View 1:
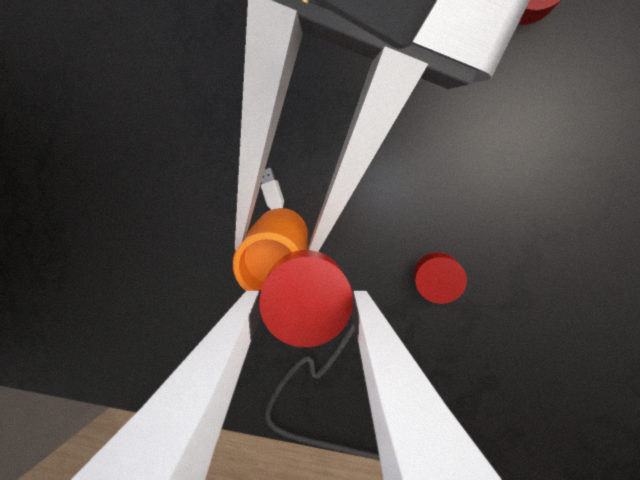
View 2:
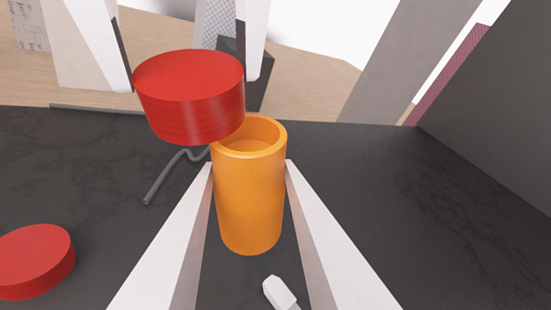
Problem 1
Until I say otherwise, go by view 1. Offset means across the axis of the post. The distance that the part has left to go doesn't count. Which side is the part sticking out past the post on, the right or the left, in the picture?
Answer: right

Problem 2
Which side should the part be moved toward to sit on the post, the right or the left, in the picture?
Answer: left

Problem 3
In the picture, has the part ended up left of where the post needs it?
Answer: No

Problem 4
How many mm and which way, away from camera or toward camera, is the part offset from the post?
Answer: 4 mm away from the camera.

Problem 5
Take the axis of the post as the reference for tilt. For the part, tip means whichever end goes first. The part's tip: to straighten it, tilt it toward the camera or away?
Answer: Toward, by 8°.
